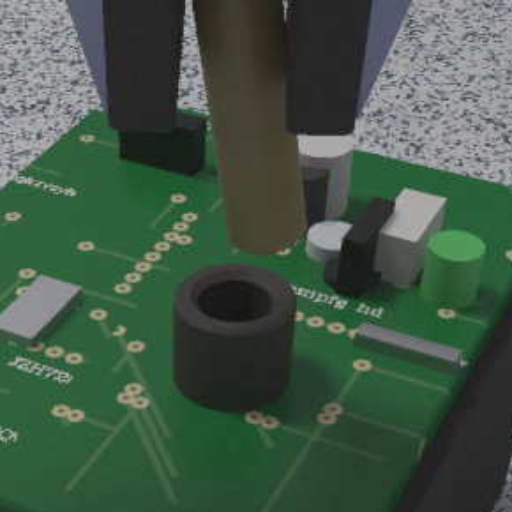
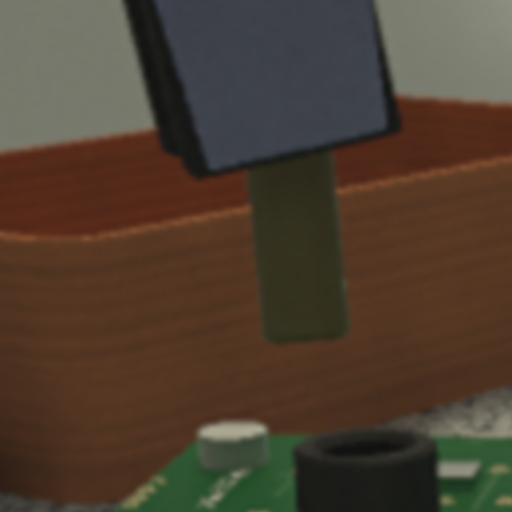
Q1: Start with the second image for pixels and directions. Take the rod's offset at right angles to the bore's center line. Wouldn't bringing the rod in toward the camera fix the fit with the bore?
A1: No

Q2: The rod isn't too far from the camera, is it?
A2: No, it isn't.

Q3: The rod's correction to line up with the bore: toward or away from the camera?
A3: Away

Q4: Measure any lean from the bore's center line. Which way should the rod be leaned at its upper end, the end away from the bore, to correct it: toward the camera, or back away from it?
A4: Toward the camera

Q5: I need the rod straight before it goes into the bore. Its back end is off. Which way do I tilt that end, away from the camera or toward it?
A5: Toward the camera.

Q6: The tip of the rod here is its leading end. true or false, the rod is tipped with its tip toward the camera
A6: true

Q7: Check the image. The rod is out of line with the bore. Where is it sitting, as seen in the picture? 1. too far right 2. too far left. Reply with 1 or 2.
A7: 2

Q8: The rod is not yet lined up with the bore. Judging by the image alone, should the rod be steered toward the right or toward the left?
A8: Toward the right

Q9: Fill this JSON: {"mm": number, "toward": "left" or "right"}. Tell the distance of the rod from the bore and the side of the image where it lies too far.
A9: {"mm": 4, "toward": "left"}
